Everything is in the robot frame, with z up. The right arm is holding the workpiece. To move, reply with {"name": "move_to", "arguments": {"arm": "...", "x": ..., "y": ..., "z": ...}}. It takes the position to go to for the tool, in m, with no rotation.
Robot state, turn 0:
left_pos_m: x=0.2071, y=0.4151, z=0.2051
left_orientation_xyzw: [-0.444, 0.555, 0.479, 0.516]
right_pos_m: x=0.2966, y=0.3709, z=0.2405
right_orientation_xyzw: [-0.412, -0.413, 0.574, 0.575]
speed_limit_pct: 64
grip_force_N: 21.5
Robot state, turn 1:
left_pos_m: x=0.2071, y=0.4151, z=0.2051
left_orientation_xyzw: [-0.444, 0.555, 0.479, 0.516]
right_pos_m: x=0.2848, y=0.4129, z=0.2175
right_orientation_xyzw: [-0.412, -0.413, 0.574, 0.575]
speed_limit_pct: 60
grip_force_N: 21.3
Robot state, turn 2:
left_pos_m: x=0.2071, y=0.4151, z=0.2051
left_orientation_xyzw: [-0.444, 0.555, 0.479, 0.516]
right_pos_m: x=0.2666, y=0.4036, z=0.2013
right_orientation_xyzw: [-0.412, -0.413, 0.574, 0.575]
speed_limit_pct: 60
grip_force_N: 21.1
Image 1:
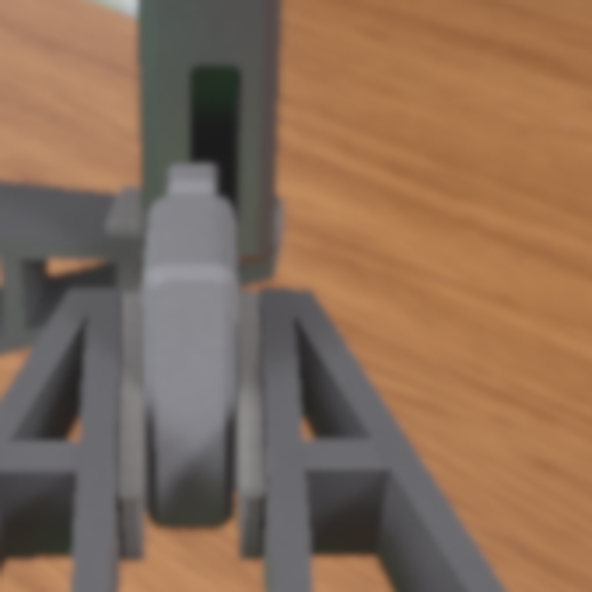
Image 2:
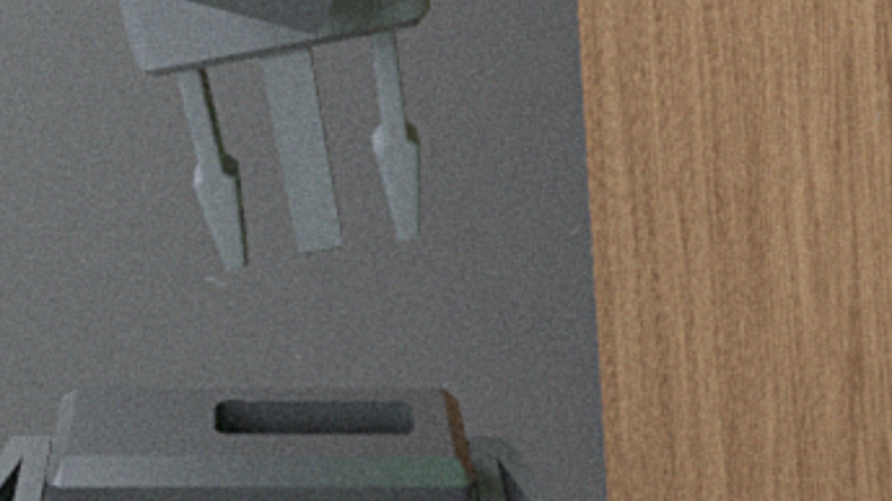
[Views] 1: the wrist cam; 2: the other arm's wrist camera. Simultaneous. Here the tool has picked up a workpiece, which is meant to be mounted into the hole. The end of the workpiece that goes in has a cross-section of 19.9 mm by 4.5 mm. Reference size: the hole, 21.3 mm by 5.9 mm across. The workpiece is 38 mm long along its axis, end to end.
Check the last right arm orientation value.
[-0.412, -0.413, 0.574, 0.575]
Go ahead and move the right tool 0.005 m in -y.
{"name": "move_to", "arguments": {"arm": "right", "x": 0.2666, "y": 0.3986, "z": 0.2013}}
